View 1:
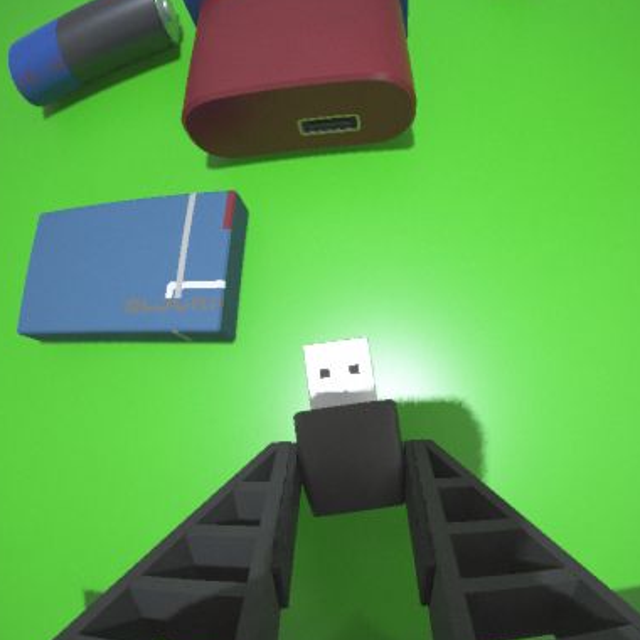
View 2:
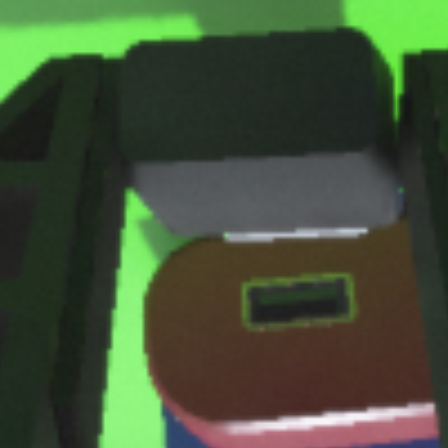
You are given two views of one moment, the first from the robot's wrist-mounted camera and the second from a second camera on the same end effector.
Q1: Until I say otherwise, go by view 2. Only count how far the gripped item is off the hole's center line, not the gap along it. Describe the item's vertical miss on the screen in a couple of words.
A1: Too far down
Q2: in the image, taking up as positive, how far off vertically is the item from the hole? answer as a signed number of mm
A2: -2 mm
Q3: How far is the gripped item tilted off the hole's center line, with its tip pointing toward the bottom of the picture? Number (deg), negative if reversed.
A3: -1
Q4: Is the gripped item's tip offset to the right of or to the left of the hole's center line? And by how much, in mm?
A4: right, 1 mm
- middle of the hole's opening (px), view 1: [329, 124]
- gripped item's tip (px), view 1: [335, 343]
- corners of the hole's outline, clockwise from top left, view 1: [300, 121], [356, 116], [357, 128], [303, 133]
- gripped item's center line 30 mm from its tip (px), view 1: [358, 505]
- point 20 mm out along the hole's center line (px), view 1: [332, 200]
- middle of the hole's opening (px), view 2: [298, 301]
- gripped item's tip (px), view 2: [296, 212]
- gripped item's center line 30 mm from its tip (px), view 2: [247, 98]
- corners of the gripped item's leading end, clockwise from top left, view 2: [226, 190], [366, 182], [368, 234], [226, 241]
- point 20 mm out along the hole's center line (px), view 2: [295, 267]
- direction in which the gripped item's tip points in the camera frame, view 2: [0.12, 0.46, 0.88]
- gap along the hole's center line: 51 mm
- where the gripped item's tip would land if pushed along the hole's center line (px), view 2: [303, 317]
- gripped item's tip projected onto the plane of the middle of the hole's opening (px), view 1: [326, 119]
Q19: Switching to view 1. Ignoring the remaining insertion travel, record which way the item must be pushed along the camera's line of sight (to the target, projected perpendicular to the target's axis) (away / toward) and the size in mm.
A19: Away, 2 mm
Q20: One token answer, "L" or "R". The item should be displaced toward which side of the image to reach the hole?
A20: R
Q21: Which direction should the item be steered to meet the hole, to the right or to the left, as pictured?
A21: It should be steered to the right.
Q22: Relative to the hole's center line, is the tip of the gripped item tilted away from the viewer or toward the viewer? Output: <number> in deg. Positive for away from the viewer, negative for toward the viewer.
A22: 1
